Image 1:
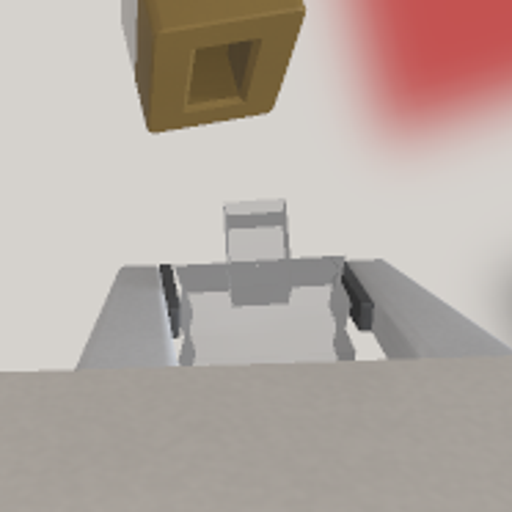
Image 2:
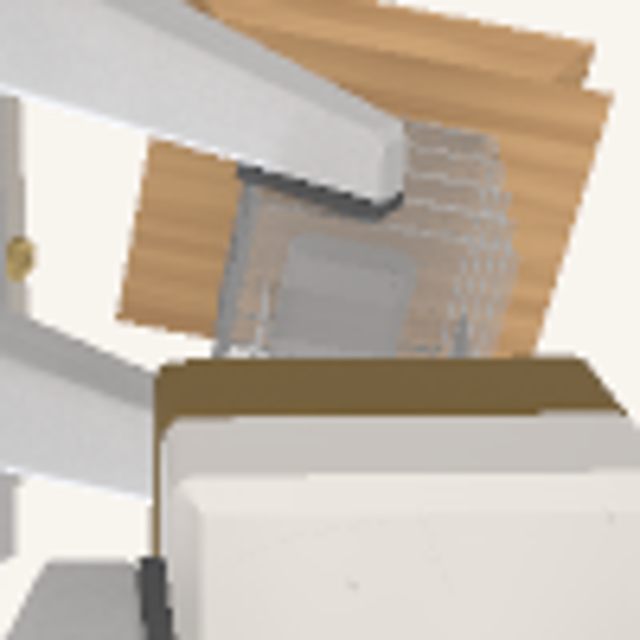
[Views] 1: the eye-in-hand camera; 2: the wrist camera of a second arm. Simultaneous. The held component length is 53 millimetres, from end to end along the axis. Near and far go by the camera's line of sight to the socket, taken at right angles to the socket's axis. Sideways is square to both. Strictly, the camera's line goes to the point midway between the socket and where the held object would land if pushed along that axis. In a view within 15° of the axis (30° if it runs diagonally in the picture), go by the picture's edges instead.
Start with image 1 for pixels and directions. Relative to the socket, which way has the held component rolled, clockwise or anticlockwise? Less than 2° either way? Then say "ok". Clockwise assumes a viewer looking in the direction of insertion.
Anticlockwise
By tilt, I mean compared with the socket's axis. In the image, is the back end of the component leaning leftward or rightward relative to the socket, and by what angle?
Leftward, 11°
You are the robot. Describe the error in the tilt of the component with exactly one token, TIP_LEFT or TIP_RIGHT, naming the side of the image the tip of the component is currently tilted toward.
TIP_RIGHT
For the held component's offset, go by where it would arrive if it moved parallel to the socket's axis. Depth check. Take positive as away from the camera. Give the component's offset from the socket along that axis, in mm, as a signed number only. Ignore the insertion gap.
+3
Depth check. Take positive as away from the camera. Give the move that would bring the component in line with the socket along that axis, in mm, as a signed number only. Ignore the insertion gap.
-3
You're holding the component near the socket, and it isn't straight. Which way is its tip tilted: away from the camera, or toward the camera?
toward
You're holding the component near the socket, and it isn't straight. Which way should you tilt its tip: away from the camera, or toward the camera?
away
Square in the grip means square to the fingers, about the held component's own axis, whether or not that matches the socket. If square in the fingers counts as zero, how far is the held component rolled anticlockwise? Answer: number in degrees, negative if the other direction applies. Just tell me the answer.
+10
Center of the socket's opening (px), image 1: x=220, y=78
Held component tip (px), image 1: x=254, y=214
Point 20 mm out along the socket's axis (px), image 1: x=252, y=192
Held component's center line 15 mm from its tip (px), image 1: x=261, y=314
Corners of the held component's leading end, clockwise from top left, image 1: x=224, y=202, x=283, y=198, x=281, y=226, x=228, y=229
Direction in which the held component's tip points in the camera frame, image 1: [-0.03, -0.96, 0.27]
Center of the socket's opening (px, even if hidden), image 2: x=367, y=504
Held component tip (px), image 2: x=357, y=399
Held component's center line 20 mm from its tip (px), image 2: x=355, y=292
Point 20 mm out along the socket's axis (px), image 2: x=330, y=409
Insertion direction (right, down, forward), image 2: [0.03, 0.33, -0.94]
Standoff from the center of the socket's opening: 23 mm
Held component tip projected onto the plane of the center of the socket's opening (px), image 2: x=402, y=504
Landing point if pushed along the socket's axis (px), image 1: x=218, y=86
